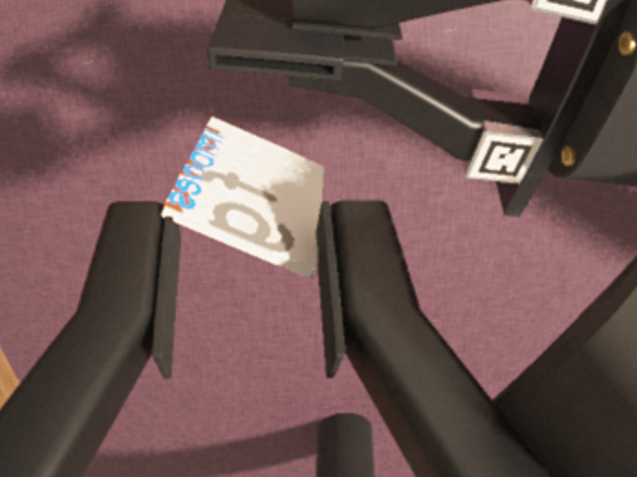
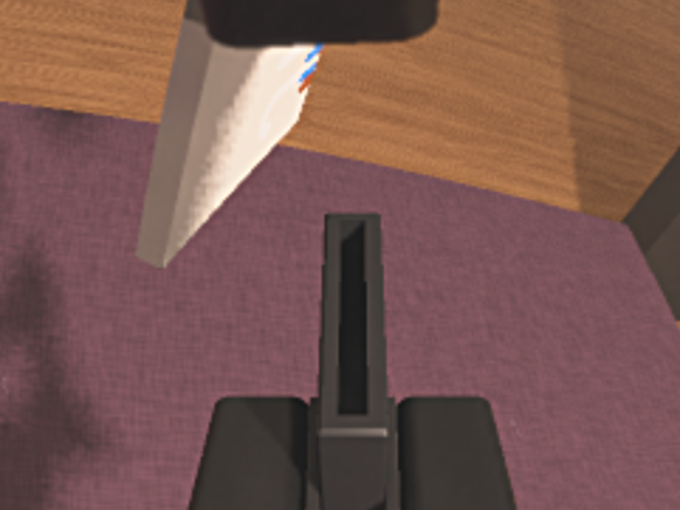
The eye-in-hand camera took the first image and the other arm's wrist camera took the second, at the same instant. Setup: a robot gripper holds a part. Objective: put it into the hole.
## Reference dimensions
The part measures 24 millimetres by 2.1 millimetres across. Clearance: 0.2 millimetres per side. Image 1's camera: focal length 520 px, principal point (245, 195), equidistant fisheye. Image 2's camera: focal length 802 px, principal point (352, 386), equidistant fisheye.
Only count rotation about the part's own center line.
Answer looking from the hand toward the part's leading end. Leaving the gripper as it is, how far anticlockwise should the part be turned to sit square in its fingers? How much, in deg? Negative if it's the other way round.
22
